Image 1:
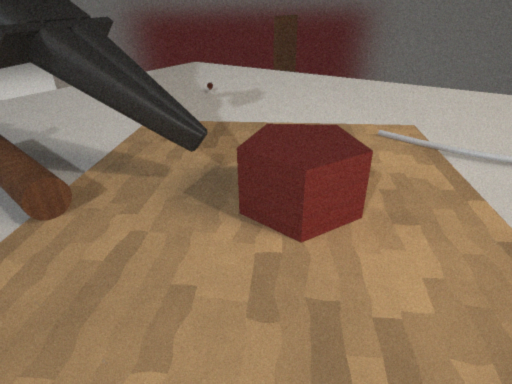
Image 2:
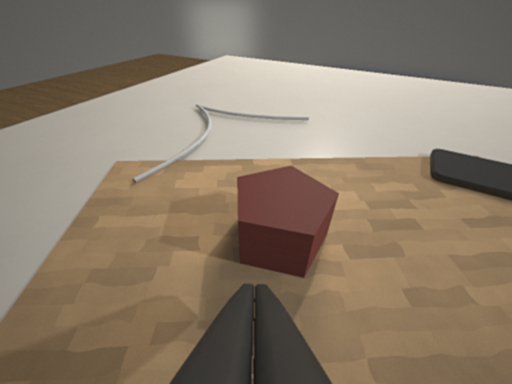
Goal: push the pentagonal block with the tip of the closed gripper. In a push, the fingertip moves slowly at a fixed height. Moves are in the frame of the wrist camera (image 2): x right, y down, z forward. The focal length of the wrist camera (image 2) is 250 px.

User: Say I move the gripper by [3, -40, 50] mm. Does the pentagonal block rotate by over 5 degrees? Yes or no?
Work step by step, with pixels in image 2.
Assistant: The push goes from [254, 297] to [258, 212].
In image 2, it goes mostly up.
The center of mass is at [281, 217]. Projected to the push's height, it's at [282, 207].
The push's line passes left of the center of mass.
Pushing up, left of the center of mass, turns it clockwise.
Answer: Yes

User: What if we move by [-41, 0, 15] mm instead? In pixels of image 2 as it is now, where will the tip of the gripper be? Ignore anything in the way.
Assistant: [184, 286]

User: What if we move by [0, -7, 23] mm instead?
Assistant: [254, 270]

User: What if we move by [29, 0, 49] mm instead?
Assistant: [296, 268]
